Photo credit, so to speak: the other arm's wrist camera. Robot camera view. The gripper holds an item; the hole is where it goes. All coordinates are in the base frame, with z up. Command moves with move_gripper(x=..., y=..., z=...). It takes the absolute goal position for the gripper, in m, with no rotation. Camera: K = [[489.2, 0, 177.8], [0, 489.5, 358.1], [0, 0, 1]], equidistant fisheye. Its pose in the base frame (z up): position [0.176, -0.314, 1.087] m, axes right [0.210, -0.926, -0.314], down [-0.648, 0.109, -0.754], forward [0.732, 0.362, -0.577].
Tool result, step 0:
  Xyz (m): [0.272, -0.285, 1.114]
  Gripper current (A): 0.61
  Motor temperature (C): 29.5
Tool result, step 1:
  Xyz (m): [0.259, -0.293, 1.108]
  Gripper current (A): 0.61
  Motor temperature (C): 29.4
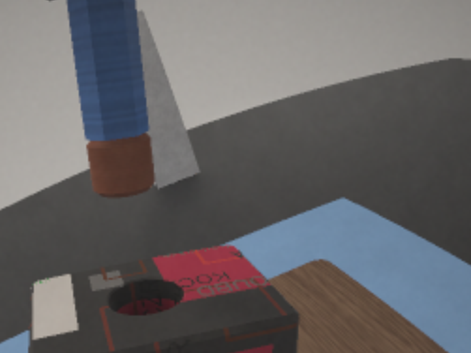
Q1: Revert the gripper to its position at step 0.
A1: move_gripper(x=0.272, y=-0.285, z=1.114)

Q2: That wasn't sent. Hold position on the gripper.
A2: move_gripper(x=0.259, y=-0.293, z=1.108)
